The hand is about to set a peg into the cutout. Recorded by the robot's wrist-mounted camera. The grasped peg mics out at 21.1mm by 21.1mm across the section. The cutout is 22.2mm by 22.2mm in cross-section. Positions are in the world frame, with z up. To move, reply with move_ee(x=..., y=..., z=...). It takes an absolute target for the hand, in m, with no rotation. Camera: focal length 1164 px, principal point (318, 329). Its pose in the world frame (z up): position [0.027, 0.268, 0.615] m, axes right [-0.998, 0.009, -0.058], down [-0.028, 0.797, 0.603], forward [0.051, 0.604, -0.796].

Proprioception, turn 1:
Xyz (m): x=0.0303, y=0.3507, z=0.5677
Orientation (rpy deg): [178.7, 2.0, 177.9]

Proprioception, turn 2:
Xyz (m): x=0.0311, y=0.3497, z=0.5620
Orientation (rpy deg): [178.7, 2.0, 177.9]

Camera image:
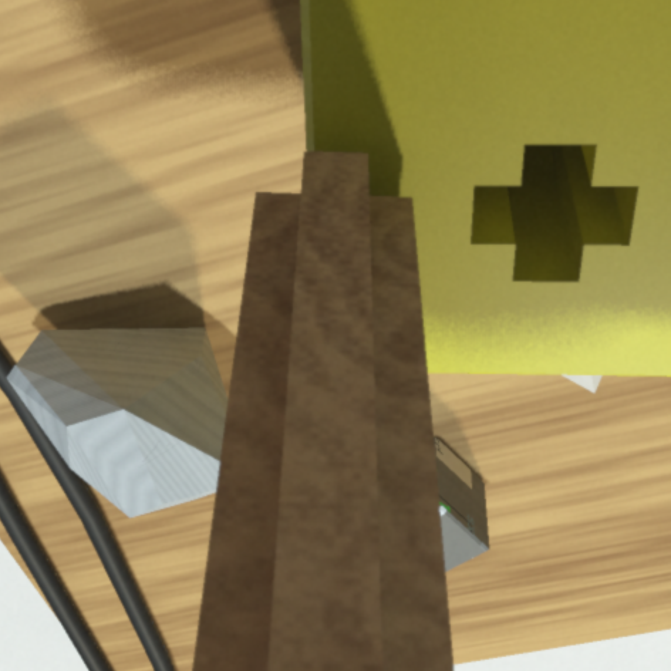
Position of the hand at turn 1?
x=0.0303, y=0.3507, z=0.5677
